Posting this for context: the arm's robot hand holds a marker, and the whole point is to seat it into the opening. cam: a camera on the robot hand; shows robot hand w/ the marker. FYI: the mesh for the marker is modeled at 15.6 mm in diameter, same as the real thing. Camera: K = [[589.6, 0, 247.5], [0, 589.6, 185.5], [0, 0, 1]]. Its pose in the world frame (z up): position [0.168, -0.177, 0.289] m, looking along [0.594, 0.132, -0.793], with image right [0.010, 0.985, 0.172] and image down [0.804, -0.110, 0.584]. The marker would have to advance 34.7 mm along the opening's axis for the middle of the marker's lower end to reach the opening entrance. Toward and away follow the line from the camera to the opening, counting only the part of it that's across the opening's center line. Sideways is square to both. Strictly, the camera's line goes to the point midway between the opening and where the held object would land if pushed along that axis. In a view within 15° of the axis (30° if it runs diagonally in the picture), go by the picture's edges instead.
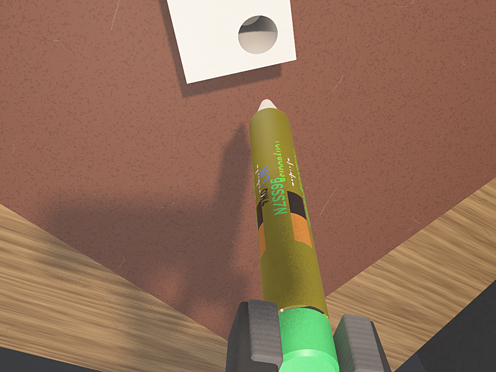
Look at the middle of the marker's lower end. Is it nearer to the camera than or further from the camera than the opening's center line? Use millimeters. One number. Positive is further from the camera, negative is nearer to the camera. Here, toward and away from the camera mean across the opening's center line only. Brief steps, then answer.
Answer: Leading end at (265, 98), opening at (258, 35)
Gap along the axis ≈ 34.7 mm
Pushed straight in, it lands at (251, 63)
Its miss has a component of 22.3 px further from the camera
Scale that way ≈ 2.01 px/mm
Offset = 22.3 / 2.01 = 11.1 mm
Final answer: 11.1
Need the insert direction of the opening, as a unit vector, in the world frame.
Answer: [0.00, 0.00, -1.00]
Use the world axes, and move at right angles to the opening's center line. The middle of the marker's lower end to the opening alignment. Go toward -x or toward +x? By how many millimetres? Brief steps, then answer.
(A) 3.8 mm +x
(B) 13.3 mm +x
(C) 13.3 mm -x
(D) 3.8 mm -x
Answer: Move to the right ≈ 8.2 mm, along [-0.38, 0.92, 0.00]
Move further from the camera ≈ -11.1 mm, along [0.92, 0.38, 0.00]
x: 8.2 × -0.38 + -11.1 × 0.92 = -13.3 mm
Final answer: C
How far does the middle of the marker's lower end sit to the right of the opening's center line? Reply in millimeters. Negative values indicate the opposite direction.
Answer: -8.2
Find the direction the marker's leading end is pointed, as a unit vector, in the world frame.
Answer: [0.04, 0.14, -0.99]
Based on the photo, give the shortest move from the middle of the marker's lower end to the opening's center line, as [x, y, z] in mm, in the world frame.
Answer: [-13.4, 3.3, 0.0]
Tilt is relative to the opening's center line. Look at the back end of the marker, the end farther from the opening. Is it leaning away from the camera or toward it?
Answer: Toward it
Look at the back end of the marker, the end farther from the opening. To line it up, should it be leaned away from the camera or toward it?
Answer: Away
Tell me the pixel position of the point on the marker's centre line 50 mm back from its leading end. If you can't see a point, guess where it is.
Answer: (274, 160)
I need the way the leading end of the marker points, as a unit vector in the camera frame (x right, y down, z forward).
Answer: [-0.04, -0.56, 0.83]
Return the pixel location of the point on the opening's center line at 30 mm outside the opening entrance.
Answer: (271, 62)
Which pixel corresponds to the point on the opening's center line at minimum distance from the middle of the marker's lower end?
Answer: (273, 67)
